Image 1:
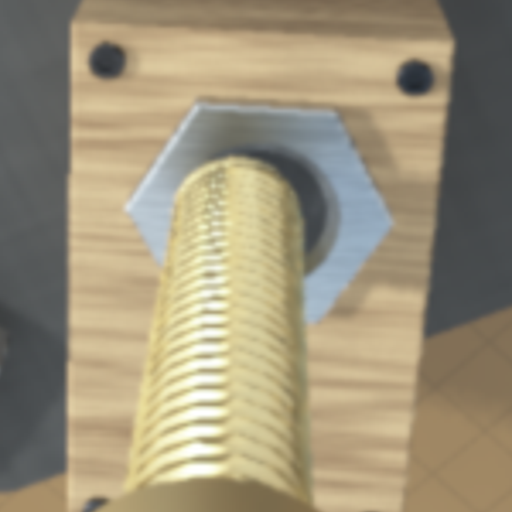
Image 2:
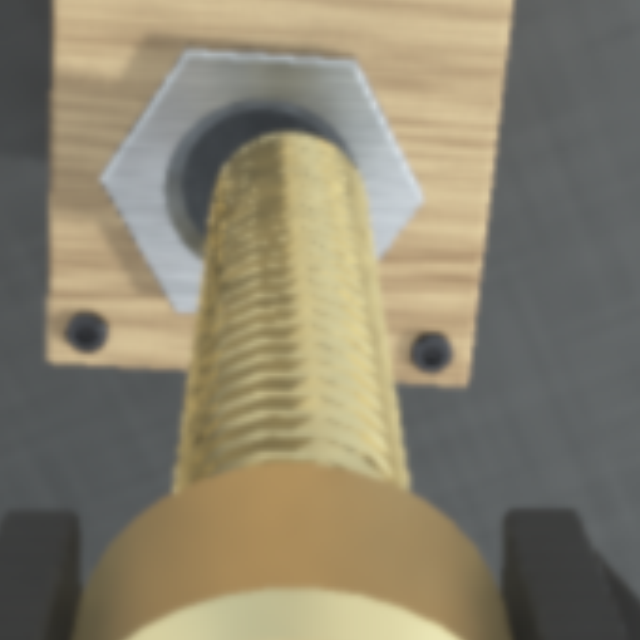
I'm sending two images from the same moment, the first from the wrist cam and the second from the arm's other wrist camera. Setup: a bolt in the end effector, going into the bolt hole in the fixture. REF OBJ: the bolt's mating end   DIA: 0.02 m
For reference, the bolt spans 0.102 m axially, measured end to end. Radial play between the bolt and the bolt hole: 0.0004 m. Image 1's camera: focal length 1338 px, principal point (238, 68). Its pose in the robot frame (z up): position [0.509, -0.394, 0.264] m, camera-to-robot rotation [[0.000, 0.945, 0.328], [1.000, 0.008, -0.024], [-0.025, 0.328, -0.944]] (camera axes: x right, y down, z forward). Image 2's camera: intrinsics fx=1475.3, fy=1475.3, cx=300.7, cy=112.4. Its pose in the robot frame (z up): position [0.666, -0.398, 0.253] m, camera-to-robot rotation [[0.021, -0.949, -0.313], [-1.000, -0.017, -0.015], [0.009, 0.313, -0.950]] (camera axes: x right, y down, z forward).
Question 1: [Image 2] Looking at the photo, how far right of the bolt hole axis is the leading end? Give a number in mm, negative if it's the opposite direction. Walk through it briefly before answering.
Leading end at (289, 203), bolt hole at (262, 192)
Gap along the axis ≈ 1.1 mm
Pushed straight in, it lands at (289, 200)
Its miss has a component of 27.3 px right
Scale that way ≈ 7.87 px/mm
Offset = 27.3 / 7.87 = 3.5 mm
Answer: 3.5

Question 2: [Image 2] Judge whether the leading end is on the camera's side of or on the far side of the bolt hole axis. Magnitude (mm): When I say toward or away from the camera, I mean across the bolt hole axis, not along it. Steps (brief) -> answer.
Image 2: leading end at (289, 203), bolt hole at (262, 192)
Image 1: leading end at (236, 215), bolt hole at (259, 218)
Let g be the gap along the axis, d the offset away from image 2's camera, and s the offset to the right in image 2
s ≈ 3.5 mm
In image 2 it looks 1.2 mm out along the axis: 0.36 g + 0.93 d - 0.02 s = 1.2
In image 1 it looks -0.4 mm out along the axis: 0.43 g - 0.9 d + 0.01 s = -0.4
Solving: g = 1.0 mm, d = 1.0 mm
Answer: Far side, 1.0 mm

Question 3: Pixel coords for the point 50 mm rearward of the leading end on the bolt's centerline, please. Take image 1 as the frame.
(225, 398)

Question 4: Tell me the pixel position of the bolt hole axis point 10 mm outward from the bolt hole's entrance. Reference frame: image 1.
(258, 247)

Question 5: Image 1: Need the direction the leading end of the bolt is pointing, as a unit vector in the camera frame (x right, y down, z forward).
[0.03, -0.33, 0.94]

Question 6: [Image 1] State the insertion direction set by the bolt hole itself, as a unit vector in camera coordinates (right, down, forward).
[0.03, -0.33, 0.94]

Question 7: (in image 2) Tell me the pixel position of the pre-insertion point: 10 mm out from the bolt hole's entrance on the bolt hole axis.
(261, 222)

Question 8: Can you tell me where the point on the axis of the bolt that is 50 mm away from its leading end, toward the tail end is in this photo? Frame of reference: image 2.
(290, 400)

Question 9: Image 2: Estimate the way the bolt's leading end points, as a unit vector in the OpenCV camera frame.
[-0.01, -0.31, 0.95]

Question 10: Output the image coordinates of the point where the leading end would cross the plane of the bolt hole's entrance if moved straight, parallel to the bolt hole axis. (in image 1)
(236, 211)
